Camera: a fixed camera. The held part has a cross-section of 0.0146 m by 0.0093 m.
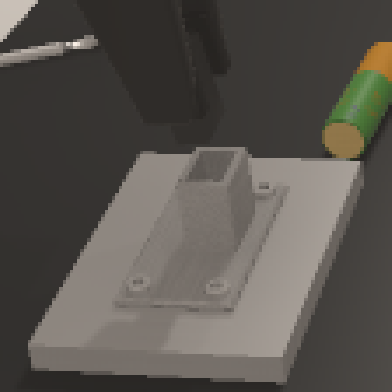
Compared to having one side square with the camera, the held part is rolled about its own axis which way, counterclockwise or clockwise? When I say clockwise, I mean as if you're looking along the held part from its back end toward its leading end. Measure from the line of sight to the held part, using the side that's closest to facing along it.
clockwise
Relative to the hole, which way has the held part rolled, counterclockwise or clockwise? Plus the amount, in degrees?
Can't tell exactly from this view: somewhere between 24° clockwise and 6° counterclockwise. I'd look again from closer, or from another side.
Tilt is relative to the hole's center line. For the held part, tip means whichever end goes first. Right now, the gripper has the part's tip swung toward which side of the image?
Right
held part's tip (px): (202, 128)
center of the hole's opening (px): (211, 165)
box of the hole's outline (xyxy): [185, 149, 237, 181]
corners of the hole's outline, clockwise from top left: (201, 149), (237, 151), (221, 181), (185, 180)
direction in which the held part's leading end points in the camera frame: [0.19, 0.82, 0.54]
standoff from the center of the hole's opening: 1.22 cm
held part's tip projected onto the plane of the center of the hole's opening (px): (208, 167)
